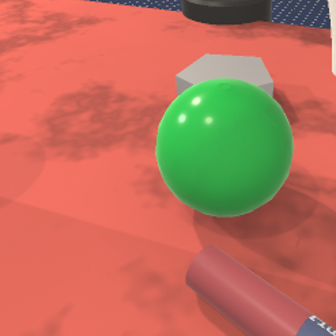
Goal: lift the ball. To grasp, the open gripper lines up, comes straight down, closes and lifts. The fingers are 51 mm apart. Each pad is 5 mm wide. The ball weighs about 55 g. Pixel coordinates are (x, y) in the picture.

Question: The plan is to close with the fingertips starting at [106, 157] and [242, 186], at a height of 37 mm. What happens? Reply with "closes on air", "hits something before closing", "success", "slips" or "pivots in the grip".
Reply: closes on air
